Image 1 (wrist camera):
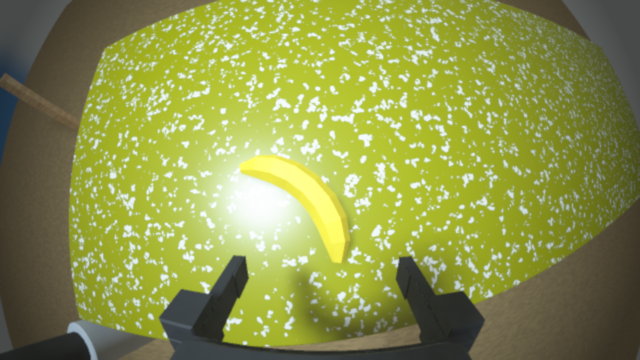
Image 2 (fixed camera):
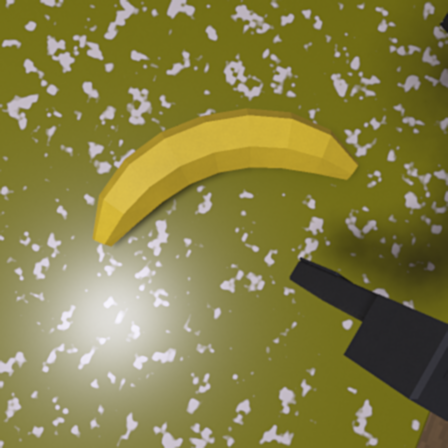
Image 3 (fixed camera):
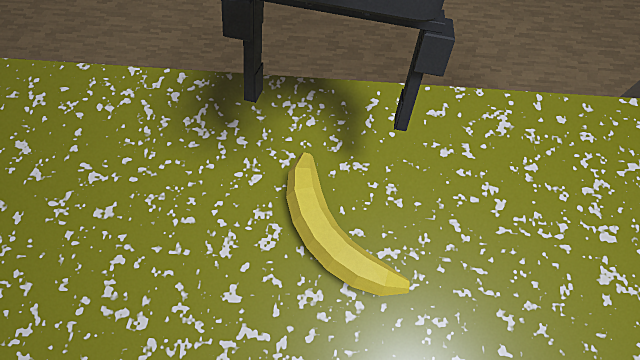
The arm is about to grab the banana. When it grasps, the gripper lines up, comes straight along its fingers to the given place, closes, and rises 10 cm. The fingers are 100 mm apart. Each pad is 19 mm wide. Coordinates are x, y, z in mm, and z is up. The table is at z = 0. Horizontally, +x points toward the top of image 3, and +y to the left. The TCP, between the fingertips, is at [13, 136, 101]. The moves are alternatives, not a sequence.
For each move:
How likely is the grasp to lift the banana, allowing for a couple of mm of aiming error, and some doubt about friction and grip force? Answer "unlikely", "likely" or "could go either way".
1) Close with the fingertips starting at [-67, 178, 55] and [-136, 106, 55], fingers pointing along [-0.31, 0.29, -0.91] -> unlikely
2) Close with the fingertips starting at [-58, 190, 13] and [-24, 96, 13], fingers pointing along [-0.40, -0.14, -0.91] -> likely
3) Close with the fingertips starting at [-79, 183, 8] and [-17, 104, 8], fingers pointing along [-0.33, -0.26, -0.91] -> likely
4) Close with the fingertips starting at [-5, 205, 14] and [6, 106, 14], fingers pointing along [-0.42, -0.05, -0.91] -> could go either way
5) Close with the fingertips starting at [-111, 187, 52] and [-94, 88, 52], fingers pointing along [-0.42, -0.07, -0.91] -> unlikely
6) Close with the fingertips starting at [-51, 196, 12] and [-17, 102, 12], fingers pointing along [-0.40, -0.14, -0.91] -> likely
